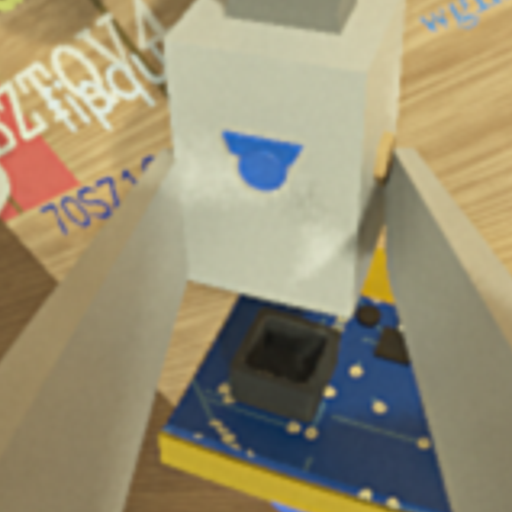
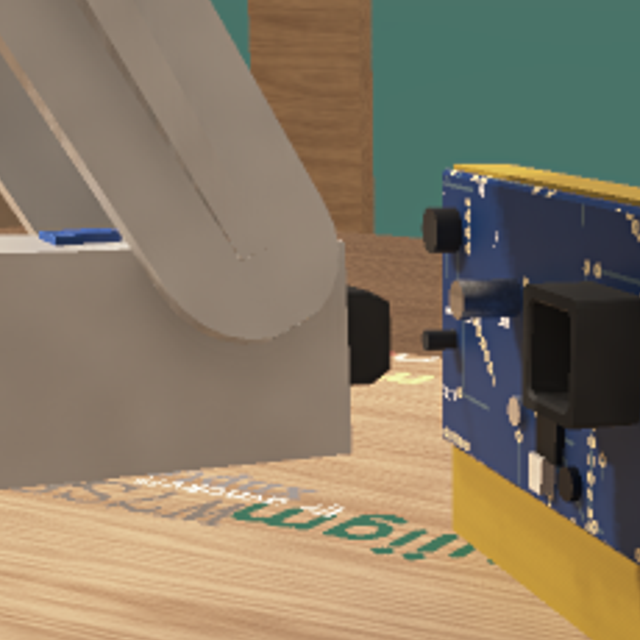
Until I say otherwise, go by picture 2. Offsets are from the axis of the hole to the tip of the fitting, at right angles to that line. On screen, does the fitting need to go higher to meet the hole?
No
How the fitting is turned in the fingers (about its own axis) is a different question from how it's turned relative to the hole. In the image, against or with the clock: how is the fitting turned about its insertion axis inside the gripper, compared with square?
with the clock
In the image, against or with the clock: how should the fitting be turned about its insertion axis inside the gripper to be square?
against the clock
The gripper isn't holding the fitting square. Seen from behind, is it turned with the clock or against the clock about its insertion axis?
It's turned with the clock.
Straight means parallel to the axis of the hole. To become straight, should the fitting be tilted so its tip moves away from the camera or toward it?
It should be tilted so its tip moves toward the camera.
